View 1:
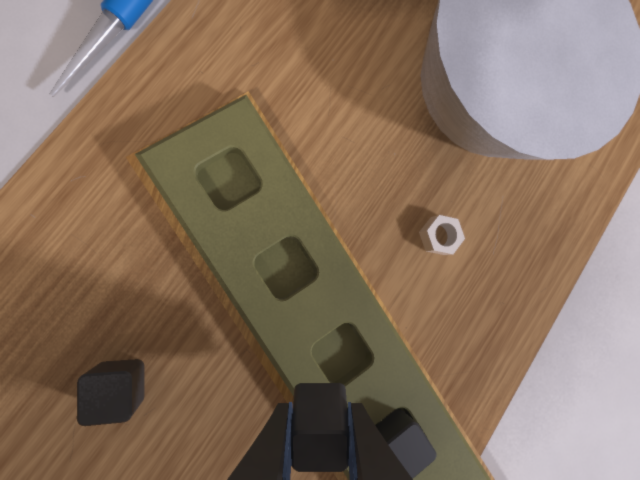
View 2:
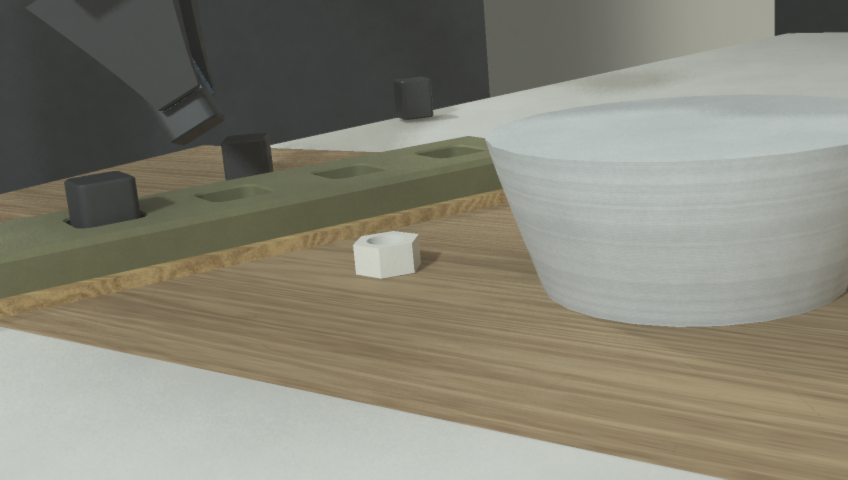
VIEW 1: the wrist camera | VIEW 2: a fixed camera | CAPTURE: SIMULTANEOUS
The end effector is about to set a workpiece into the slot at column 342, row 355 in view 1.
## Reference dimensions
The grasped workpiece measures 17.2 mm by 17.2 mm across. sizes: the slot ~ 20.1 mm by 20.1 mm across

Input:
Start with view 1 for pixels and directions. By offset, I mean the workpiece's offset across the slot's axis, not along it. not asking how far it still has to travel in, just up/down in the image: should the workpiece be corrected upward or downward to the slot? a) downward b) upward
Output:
b
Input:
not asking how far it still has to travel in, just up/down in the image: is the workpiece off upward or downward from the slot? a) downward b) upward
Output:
a
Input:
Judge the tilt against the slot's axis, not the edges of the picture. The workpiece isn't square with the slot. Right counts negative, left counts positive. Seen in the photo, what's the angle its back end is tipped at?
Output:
10°
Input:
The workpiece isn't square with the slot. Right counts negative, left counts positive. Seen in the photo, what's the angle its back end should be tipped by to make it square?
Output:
-10°
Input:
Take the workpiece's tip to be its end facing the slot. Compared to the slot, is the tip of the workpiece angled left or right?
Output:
Right.
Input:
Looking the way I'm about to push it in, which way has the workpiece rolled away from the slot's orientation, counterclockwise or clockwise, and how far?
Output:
Clockwise, 30°.
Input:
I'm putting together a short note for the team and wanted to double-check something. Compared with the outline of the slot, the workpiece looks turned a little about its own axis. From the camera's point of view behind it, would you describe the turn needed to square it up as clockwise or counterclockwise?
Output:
Counterclockwise
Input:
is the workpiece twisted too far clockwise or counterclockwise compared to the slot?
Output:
clockwise
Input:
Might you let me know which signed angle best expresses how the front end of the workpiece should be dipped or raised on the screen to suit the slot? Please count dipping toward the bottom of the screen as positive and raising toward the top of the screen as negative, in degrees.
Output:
+27°
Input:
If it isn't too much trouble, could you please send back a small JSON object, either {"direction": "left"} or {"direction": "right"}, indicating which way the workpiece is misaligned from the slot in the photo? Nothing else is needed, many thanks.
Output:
{"direction": "left"}
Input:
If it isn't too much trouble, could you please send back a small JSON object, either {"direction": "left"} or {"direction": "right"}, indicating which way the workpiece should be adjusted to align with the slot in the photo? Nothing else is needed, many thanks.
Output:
{"direction": "right"}
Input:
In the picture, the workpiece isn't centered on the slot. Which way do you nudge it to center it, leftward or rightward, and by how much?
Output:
Rightward, 12.9 mm
